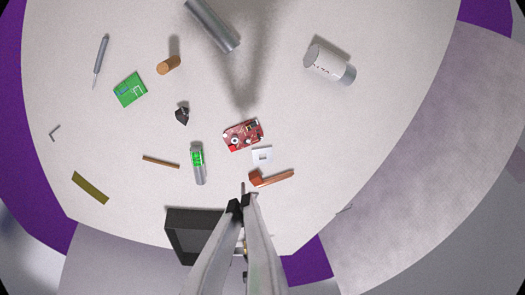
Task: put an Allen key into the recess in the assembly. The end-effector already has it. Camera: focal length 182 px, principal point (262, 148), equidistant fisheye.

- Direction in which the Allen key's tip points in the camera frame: [-0.11, -0.34, 0.93]
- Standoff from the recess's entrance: 6.59 cm
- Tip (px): (243, 183)
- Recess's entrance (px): (234, 140)
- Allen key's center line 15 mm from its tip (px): (243, 190)
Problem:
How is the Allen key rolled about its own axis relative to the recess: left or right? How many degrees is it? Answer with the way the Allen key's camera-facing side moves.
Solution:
Unclear from this view: somewhere between 69° left and 10° right. I'd look again from closer, or from another side.
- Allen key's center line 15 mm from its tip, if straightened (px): (244, 193)
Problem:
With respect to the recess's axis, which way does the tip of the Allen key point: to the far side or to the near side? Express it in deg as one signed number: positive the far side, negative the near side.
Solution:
16
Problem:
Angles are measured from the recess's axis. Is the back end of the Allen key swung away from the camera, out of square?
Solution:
No
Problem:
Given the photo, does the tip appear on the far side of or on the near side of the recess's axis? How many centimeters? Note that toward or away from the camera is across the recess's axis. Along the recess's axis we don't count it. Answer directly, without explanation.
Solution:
1.43 cm to the far side
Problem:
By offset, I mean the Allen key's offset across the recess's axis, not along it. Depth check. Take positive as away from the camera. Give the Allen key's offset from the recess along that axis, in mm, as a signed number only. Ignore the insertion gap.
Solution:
+14.3
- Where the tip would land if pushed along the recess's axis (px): (238, 149)
